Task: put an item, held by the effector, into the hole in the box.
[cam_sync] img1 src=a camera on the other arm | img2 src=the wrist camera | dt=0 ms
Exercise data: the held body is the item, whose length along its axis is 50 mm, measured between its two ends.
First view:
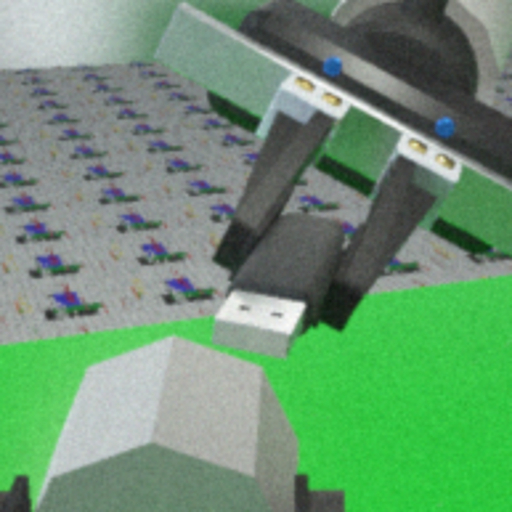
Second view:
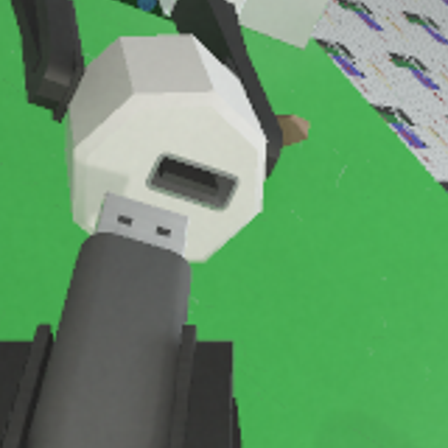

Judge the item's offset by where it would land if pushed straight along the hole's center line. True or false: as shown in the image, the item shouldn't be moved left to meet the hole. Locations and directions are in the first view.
False
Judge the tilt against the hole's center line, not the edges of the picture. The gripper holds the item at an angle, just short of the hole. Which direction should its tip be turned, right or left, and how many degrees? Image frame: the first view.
Right, 12 degrees
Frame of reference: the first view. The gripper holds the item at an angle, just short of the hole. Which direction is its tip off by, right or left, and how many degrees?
Left, 12 degrees
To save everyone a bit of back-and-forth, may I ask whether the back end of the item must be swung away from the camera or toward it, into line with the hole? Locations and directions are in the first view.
Toward
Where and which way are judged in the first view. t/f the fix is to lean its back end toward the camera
true
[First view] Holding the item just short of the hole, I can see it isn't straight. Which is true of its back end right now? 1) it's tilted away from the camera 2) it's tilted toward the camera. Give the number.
1
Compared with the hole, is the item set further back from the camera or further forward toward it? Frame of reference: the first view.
Further forward
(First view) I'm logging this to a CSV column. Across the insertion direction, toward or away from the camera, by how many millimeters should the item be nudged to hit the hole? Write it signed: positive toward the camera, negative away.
-3.4
